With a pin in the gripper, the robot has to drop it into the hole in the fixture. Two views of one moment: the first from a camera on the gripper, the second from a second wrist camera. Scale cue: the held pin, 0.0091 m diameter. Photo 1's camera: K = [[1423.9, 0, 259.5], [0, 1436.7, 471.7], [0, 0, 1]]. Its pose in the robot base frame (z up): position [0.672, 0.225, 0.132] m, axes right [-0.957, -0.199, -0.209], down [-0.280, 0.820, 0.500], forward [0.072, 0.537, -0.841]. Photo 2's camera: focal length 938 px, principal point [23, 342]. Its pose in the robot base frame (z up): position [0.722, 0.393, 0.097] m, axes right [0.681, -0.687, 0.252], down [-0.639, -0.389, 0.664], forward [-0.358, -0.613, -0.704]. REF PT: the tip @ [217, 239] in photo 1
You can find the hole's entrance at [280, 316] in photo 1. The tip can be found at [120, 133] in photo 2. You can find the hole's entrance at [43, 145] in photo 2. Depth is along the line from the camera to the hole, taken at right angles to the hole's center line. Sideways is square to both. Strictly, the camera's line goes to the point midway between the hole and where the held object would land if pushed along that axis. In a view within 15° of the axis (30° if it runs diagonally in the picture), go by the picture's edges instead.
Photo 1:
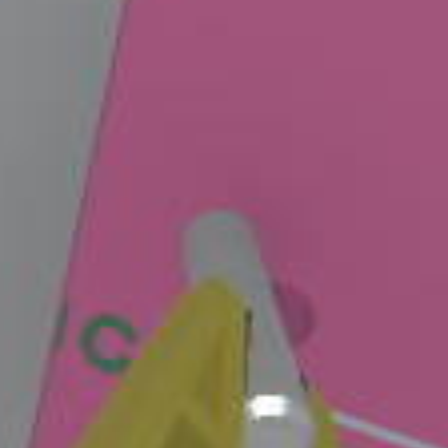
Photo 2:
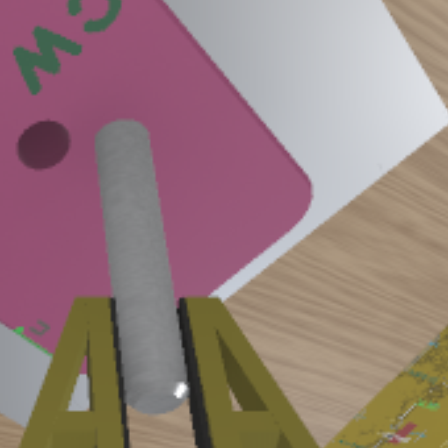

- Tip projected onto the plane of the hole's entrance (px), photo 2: [118, 129]
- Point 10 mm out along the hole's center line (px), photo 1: [264, 349]
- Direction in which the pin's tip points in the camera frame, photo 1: [-0.13, -0.52, 0.84]
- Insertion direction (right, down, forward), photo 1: [0.21, -0.50, 0.84]

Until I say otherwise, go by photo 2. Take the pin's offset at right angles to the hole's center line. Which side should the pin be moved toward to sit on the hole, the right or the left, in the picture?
left
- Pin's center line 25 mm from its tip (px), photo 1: [240, 326]
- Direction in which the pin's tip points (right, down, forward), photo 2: [-0.05, -0.86, 0.51]

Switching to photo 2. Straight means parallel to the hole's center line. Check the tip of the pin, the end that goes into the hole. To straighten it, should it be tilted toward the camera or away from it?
Away from it

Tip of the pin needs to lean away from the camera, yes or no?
Yes
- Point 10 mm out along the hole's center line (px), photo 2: [60, 177]
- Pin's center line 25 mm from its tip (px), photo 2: [137, 254]
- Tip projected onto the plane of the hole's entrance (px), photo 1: [219, 236]
